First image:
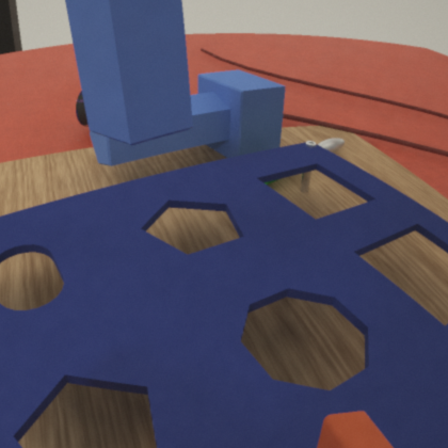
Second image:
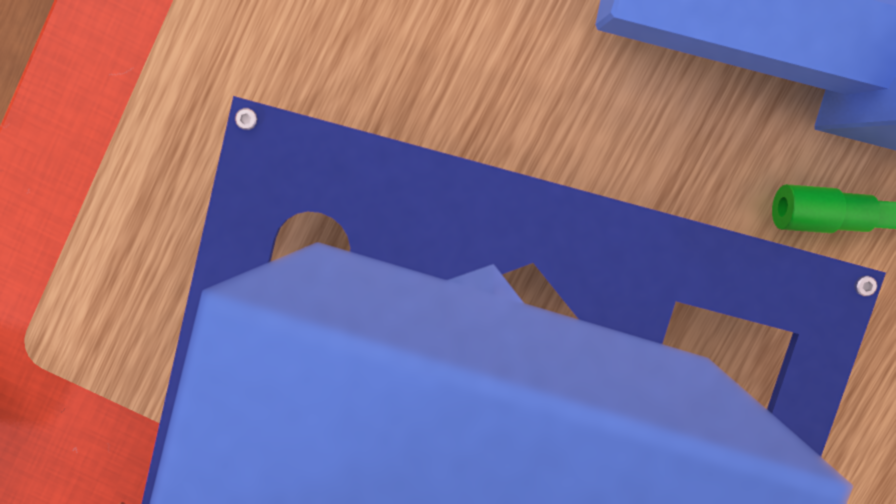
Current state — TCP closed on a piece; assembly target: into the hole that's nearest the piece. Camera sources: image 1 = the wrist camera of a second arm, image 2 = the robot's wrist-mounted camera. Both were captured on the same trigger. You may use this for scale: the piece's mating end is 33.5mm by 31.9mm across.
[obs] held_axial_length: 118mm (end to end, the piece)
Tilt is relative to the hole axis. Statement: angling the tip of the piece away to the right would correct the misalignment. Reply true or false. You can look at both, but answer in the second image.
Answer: false

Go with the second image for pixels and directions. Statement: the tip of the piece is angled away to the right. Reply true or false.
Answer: true

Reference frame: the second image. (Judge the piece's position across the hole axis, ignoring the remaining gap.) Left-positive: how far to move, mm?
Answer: -14.9 mm

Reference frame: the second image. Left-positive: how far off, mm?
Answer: 14.9 mm

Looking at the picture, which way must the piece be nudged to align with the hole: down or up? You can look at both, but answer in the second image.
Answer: Down

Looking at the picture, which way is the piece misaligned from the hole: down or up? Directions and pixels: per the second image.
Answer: Up

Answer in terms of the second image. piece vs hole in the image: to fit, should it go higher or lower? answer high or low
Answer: low
